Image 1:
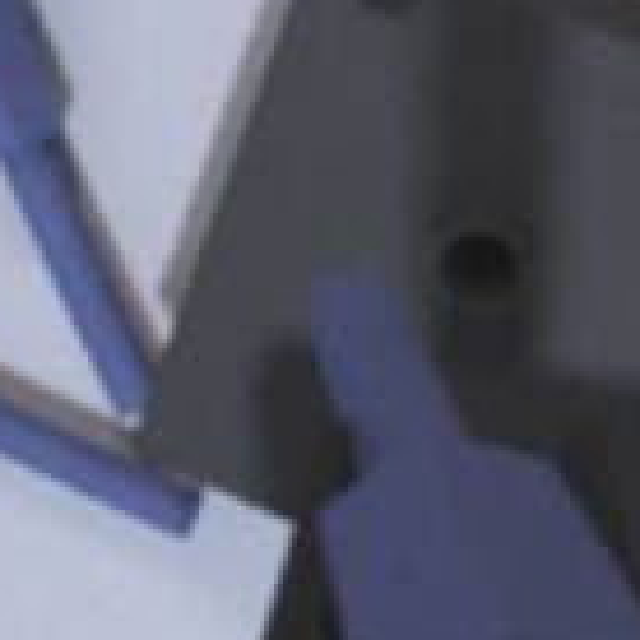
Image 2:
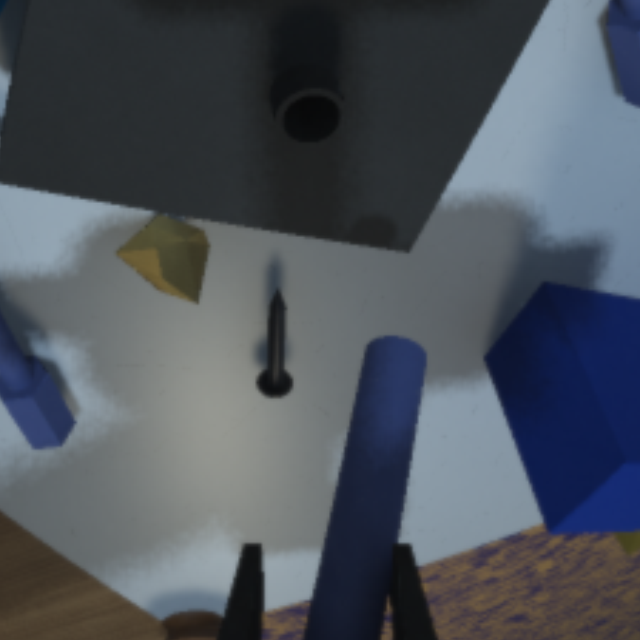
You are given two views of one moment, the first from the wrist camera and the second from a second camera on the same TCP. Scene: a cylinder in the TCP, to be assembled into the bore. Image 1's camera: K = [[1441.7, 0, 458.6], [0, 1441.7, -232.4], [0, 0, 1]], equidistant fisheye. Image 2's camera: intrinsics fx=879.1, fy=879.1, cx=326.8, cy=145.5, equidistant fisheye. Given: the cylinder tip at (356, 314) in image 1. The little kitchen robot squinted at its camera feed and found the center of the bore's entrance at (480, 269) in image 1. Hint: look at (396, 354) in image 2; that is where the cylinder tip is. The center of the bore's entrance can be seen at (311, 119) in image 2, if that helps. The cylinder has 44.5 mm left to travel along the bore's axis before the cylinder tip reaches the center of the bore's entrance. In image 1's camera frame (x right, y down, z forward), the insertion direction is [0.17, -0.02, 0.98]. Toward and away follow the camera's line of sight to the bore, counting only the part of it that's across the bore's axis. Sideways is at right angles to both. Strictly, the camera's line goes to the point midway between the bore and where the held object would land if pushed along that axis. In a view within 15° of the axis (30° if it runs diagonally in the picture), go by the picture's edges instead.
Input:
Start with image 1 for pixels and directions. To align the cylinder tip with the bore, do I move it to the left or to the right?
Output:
right
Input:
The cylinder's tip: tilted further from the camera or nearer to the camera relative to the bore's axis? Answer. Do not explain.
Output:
further
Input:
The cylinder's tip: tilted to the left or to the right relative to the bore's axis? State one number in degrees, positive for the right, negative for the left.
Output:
-17
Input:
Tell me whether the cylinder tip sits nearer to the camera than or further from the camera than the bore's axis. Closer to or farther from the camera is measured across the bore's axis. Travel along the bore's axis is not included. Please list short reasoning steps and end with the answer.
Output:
Image 1: tip at (356, 314), bore at (480, 269)
Image 2: tip at (396, 354), bore at (311, 119)
Let g be the gap along the axis, d the offset away from image 1's camera, and s the offset to the right in image 1
s ≈ -9.8 mm
In image 1 it looks 9.2 mm out along the axis: 0.39 g + 0.92 d + 0.06 s = 9.2
In image 2 it looks 36.6 mm out along the axis: 0.6 g - 0.63 d - 0.49 s = 36.6
Solving: g = 44.4 mm, d = -8.2 mm
=> nearer
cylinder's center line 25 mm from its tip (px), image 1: (393, 412)
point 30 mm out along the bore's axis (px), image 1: (436, 363)
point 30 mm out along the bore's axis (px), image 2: (343, 237)
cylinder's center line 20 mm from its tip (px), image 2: (374, 472)
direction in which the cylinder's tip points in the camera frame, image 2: [0.19, -0.65, 0.74]
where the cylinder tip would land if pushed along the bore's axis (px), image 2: (340, 166)
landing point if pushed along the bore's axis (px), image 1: (439, 184)
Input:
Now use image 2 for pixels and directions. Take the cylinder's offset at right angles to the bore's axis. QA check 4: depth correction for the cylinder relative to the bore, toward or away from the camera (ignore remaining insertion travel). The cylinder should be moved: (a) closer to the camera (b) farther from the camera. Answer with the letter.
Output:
a
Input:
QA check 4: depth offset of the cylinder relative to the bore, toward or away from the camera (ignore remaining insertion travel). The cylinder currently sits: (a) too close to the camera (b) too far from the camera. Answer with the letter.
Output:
b
